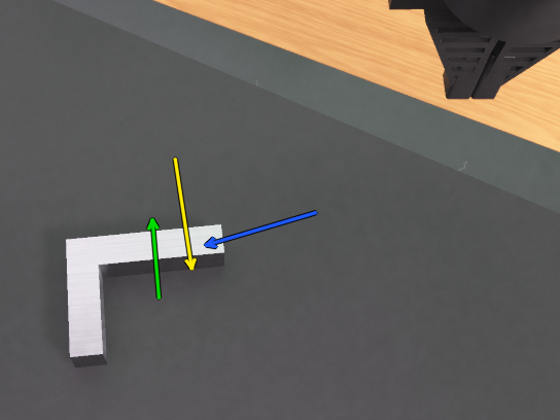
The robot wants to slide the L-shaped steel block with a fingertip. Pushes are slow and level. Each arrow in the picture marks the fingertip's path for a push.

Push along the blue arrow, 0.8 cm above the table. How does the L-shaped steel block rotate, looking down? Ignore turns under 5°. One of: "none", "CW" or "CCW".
none

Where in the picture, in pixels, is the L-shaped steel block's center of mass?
(124, 275)

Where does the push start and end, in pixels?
From (315, 212) to (206, 245)
